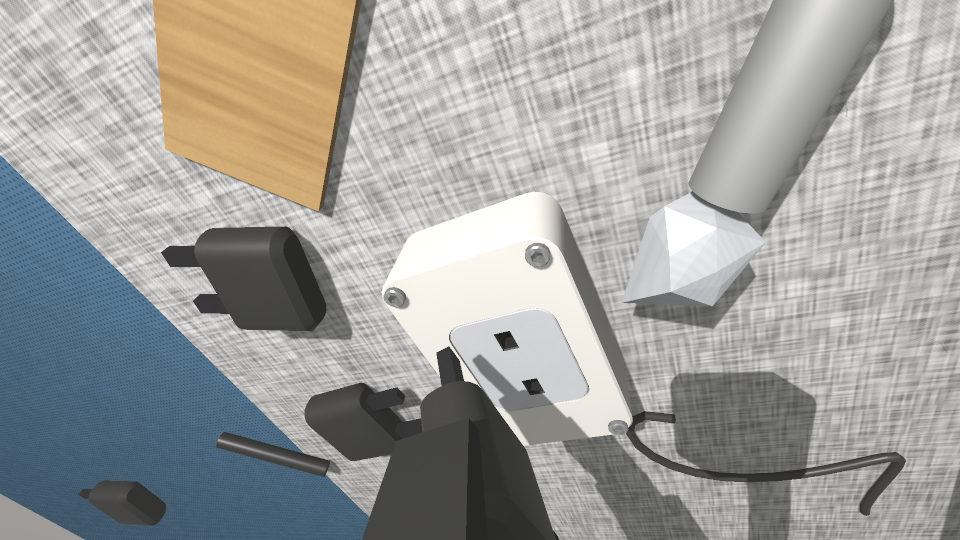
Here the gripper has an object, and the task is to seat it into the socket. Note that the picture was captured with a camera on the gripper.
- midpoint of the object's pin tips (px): (465, 379)
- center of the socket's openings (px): (520, 365)
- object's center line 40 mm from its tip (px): (496, 514)
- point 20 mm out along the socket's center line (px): (515, 420)
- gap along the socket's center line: 11.3 mm
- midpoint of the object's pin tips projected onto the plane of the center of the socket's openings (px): (471, 350)
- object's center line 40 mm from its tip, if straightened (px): (434, 525)
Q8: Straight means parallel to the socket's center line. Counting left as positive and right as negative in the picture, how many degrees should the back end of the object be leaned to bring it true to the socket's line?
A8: 19°
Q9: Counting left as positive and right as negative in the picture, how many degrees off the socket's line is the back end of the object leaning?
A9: -19°
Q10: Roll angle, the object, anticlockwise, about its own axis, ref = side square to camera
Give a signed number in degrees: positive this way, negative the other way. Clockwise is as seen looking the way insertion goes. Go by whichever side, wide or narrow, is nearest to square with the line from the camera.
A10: 18
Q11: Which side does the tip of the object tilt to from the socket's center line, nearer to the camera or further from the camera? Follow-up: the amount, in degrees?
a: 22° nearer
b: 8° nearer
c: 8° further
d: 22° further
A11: c
